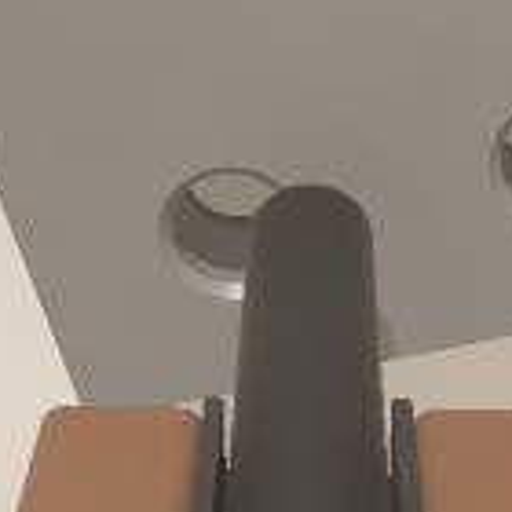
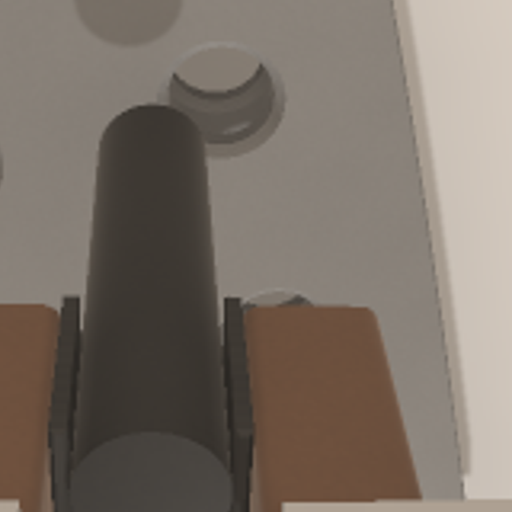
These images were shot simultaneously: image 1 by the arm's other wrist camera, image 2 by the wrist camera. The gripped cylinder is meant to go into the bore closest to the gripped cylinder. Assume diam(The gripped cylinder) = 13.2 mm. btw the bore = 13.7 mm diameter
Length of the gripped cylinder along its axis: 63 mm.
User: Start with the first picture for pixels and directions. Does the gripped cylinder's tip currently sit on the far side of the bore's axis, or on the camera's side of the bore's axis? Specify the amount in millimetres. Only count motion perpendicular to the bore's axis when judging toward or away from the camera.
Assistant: Camera's side, 4 mm
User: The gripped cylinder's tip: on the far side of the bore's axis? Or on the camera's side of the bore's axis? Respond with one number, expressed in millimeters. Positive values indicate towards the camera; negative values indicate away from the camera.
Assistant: 4
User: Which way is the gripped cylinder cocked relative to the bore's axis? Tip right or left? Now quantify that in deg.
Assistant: 0°
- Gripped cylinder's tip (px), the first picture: (310, 241)
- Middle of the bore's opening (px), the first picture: (231, 234)
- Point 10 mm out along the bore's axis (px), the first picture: (227, 277)
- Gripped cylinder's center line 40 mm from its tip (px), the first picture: (308, 464)
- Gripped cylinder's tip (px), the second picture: (152, 153)
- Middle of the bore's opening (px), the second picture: (221, 100)
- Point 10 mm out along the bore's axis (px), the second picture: (225, 134)
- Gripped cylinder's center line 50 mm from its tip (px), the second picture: (151, 400)
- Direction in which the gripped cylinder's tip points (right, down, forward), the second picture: [-0.02, -0.53, 0.85]
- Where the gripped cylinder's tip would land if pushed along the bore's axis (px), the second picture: (152, 125)
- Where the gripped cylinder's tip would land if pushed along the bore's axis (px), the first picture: (310, 206)
